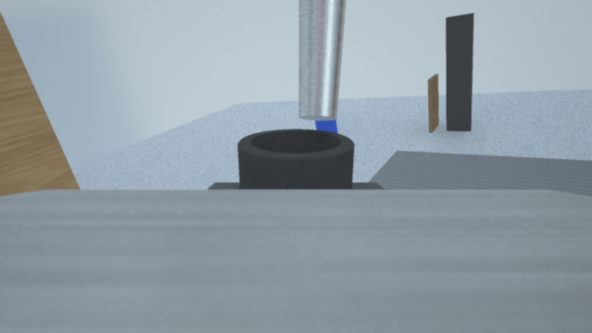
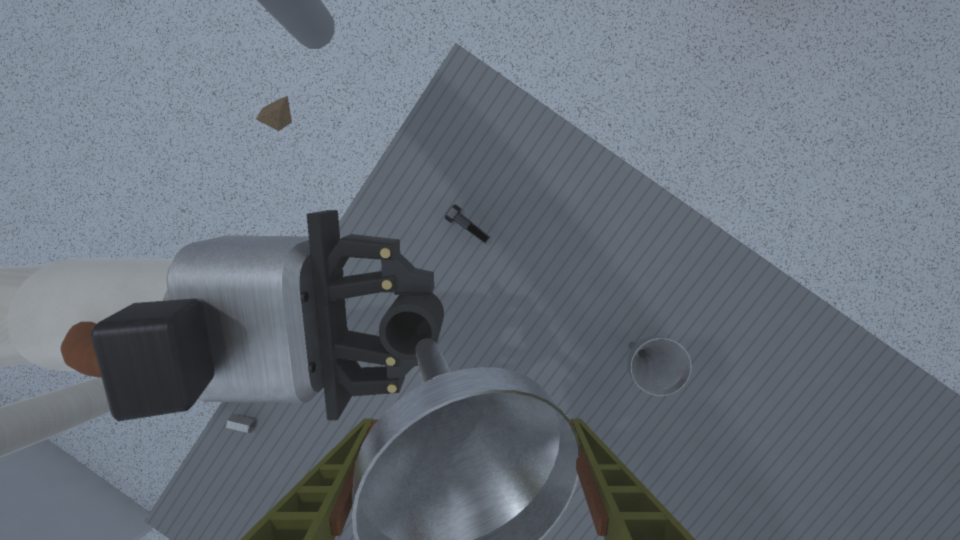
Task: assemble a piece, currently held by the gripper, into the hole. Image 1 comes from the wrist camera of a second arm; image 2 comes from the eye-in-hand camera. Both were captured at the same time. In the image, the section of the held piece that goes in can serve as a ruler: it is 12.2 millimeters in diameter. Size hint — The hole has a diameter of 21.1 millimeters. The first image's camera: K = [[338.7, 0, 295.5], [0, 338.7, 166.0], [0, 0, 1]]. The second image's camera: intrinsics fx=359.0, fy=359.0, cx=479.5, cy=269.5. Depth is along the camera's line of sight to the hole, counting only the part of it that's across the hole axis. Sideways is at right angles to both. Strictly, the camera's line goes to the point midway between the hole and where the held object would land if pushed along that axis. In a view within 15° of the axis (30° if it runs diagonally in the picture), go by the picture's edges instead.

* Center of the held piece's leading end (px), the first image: (317, 118)
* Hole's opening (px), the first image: (295, 140)
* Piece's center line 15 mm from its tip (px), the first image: (320, 59)
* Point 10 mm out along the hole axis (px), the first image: (295, 97)
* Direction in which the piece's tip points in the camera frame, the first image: [-0.04, 1.00, 0.02]
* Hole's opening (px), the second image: (408, 333)
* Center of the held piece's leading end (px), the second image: (426, 348)
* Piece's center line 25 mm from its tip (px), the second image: (437, 379)
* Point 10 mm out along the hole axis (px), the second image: (404, 342)
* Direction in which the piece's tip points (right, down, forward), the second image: [-0.30, -0.27, 0.92]
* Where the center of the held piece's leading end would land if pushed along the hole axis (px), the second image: (427, 344)
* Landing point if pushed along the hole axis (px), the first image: (317, 132)
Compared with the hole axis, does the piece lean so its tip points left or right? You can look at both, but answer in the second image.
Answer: Left
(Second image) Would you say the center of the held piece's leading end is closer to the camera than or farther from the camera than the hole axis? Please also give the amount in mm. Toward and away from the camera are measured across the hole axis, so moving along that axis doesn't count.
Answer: 2 mm farther
